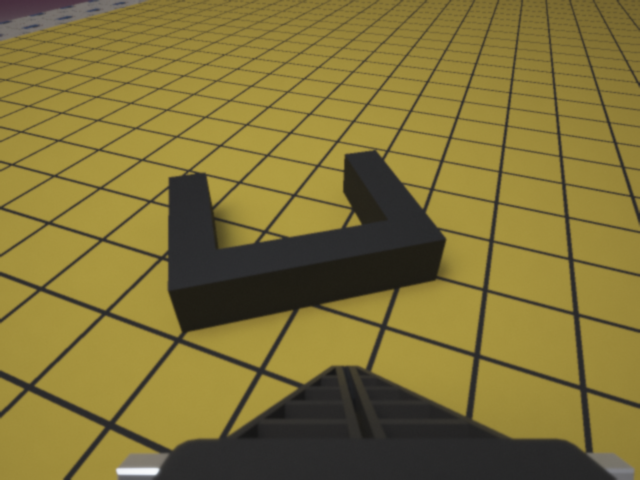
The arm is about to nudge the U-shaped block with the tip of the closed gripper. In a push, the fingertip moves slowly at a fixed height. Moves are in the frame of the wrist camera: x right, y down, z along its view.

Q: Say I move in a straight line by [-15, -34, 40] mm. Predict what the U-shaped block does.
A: It slides along with almost no turn.

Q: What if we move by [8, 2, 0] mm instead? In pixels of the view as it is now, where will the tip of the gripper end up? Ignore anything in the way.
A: [366, 376]
